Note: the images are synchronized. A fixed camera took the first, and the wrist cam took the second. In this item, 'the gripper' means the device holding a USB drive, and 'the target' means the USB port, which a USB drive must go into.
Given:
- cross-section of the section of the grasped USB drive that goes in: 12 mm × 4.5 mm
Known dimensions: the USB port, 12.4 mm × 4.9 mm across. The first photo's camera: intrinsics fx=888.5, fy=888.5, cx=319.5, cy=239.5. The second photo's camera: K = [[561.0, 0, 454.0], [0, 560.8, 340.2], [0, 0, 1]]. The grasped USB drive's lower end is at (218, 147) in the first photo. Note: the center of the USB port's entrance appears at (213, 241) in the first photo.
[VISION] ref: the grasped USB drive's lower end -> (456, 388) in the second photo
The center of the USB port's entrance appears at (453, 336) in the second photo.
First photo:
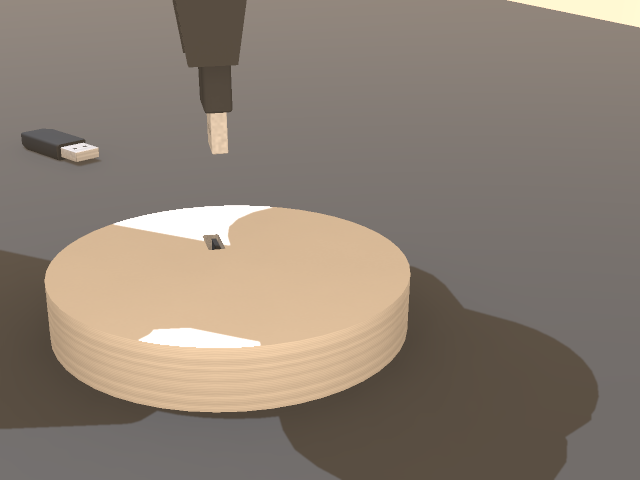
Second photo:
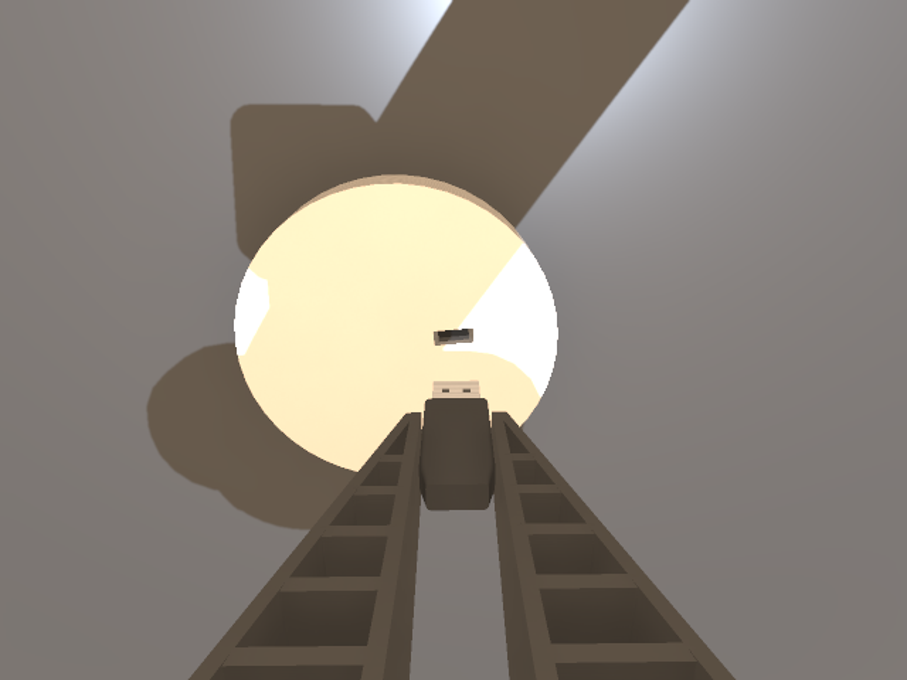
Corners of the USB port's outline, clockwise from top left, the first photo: (202, 235), (218, 234), (225, 248), (208, 250)
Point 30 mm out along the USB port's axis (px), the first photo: (210, 142)
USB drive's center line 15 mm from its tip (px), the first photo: (215, 95)
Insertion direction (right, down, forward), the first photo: [-0.02, 0.93, 0.36]
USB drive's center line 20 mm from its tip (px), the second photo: (456, 428)
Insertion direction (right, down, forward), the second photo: [-0.04, -0.41, 0.91]
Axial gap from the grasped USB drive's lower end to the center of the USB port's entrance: 29 mm
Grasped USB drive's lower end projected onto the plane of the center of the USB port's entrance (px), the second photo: (452, 342)
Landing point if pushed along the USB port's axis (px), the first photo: (220, 242)
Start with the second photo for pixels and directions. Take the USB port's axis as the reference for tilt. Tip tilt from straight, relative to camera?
2° away from the camera.
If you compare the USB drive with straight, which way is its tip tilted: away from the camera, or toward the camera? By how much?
Away from the camera, 2 degrees
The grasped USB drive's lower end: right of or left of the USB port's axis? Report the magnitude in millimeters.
1 mm left
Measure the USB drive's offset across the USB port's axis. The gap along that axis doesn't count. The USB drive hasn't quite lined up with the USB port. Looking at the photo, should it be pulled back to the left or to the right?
It should be pulled back to the right.
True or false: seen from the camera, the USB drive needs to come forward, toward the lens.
True
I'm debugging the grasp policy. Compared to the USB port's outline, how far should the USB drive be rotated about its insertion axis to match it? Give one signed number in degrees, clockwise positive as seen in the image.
-4°
